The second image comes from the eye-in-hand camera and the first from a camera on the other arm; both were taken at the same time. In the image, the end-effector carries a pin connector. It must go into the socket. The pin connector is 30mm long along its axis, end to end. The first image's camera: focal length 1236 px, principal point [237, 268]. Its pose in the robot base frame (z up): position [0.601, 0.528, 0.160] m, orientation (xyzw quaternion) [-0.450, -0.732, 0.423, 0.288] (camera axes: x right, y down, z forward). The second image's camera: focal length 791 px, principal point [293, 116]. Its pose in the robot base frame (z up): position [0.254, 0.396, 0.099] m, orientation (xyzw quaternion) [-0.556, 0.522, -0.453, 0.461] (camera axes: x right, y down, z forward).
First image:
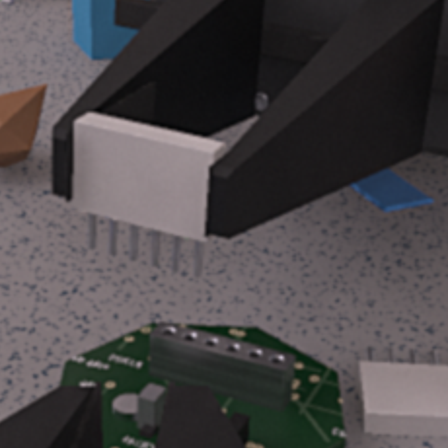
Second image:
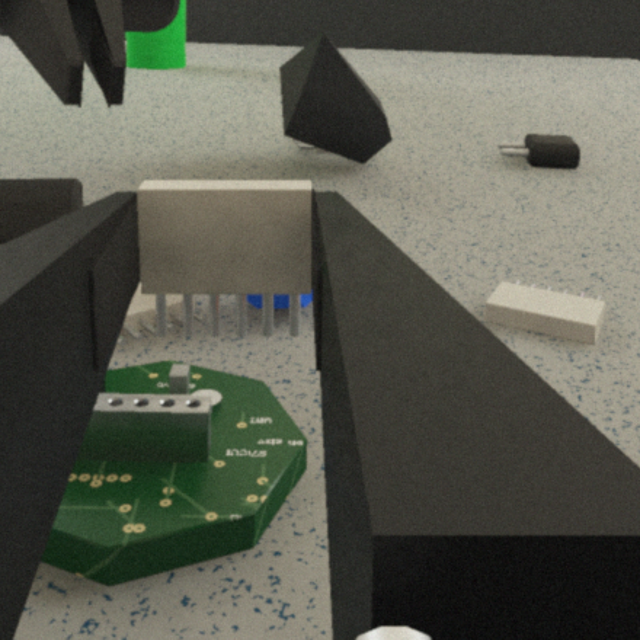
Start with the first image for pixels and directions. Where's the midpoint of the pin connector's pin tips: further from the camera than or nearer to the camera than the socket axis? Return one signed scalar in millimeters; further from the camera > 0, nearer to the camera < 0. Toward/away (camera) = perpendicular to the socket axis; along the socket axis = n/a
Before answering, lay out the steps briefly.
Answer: The first image: lower end at [143, 261], socket at [221, 345]
The second image: lower end at [228, 334], socket at [128, 402]
Let g be the gap along the axis, d the offset away from the first image's camera, and s the offset to the right in the first image
s ≈ -17.2 mm
In the first image it looks 17.2 mm out along the axis: 0.85 g + 0.53 d + 0.02 s = 17.2
In the second image it looks 10.7 mm out along the axis: 0.87 g - 0.47 d - 0.11 s = 10.7
Solving: g = 15.0 mm, d = 9.0 mm
So: 9.0
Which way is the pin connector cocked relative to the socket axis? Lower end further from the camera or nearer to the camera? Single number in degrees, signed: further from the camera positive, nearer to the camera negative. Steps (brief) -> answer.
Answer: If it were straight, the pin connector would be seen about 62° from end-on
It's seen about 63° from end-on
Its upper end leans 63 - 62 = 1° further from the camera, so its lower end points nearer to the camera
So: -1
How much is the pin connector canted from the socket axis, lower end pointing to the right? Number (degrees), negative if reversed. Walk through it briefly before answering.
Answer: Lower end at [143, 261]
20 mm back along its center line: [147, 176]
If it were straight, that would be at [143, 176]
The difference has a component of 3.5 px to the right
At about 4.82 px/mm, that's 3.5 / 4.82 = 0.7 mm
Its upper end leans asin(0.7 / 20) = 2° that way, so its lower end points to the left
So: -2
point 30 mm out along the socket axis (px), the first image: [226, 220]
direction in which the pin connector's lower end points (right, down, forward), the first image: [-0.08, 0.89, 0.45]
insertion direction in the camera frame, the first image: [-0.04, 0.88, 0.48]
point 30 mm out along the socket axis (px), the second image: [126, 255]
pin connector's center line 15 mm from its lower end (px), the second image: [227, 260]
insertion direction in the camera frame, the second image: [-0.02, 0.99, 0.16]
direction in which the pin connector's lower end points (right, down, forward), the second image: [0.00, 0.98, 0.20]
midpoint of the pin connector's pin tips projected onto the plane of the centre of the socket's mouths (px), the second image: [227, 407]
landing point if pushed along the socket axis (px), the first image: [143, 321]
